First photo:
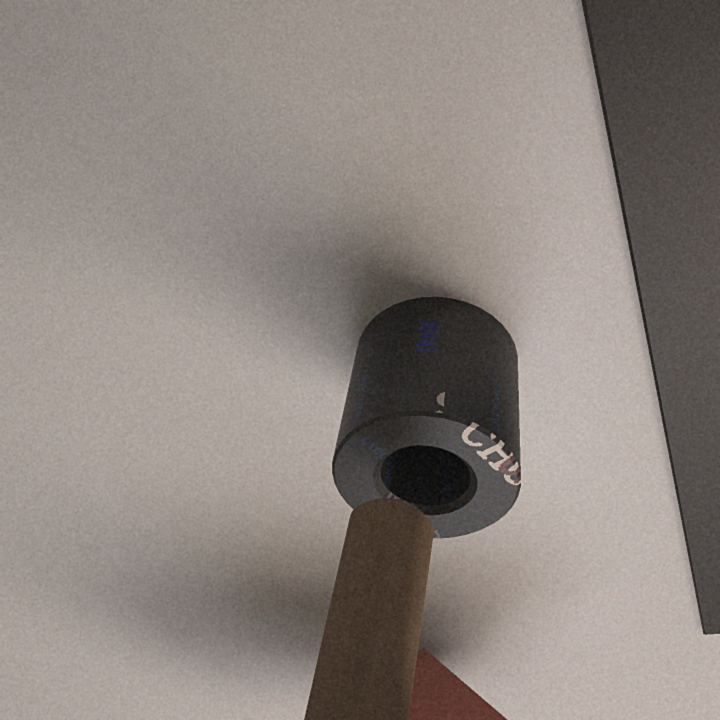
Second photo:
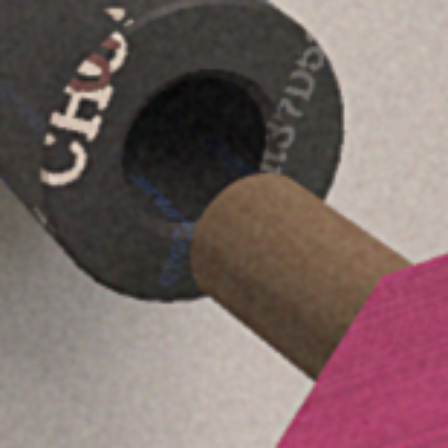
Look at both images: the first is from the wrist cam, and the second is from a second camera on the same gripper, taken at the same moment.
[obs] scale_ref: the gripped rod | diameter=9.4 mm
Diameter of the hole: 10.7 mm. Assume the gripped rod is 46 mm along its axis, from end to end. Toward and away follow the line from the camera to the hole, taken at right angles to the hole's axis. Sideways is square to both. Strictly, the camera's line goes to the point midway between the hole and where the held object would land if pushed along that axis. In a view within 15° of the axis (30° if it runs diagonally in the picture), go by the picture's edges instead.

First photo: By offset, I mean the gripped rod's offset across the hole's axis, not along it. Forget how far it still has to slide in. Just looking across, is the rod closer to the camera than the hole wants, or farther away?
closer

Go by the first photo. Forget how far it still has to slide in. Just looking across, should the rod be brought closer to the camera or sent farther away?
farther away

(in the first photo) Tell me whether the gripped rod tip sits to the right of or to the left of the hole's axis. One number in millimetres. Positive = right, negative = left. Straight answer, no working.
-3.1

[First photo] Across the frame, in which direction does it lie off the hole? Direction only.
left

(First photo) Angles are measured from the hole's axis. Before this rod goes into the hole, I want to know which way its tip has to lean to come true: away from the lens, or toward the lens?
Away from the lens

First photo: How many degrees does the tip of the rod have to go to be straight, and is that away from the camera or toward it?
5°, away from the camera

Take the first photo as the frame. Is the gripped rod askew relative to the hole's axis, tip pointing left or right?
right

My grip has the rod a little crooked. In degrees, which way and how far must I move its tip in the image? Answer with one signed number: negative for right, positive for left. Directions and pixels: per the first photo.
3°
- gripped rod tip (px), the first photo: (393, 517)
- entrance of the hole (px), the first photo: (424, 481)
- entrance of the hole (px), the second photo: (200, 155)
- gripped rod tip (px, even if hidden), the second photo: (244, 234)
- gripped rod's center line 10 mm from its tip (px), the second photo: (326, 294)
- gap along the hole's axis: 6.4 mm
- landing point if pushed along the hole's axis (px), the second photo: (206, 197)
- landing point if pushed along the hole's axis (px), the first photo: (398, 473)
